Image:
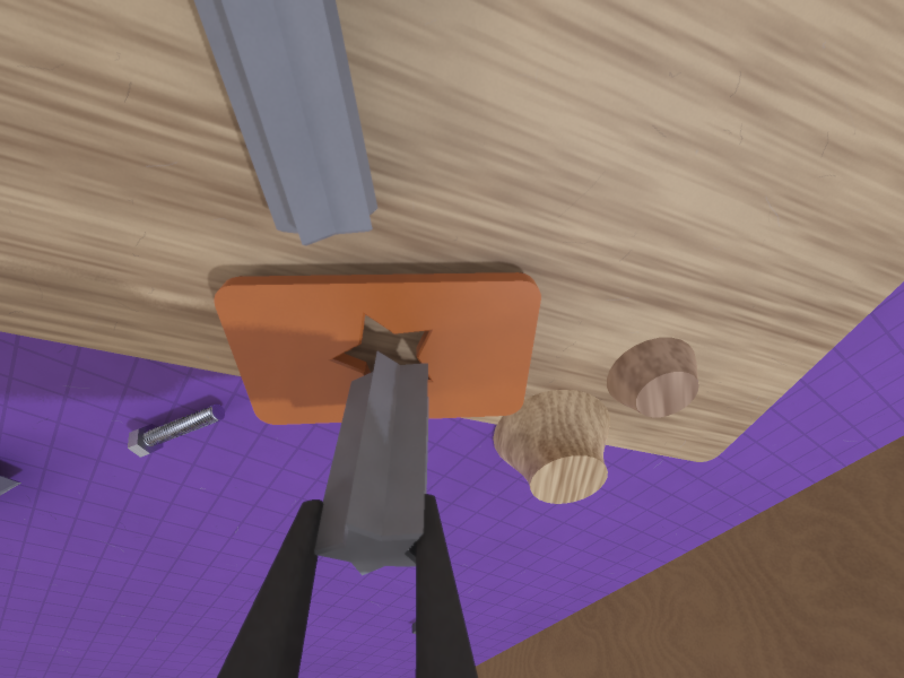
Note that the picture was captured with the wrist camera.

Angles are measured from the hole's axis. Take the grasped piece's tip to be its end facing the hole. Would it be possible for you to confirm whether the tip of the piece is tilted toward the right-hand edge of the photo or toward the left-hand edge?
It is tilted toward the right-hand edge.
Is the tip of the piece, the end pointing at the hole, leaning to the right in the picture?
Yes
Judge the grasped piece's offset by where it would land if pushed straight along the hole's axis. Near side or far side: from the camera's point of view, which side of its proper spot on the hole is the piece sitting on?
Far side
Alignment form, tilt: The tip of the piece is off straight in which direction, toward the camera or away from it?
The tip is off straight by 4.8° toward the camera.
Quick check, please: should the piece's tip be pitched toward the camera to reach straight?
No
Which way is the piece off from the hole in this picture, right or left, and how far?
Right, 3.7 mm
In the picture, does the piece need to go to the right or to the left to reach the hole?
It needs to go to the left.
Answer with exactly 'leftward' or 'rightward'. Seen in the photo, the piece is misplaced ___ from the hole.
rightward
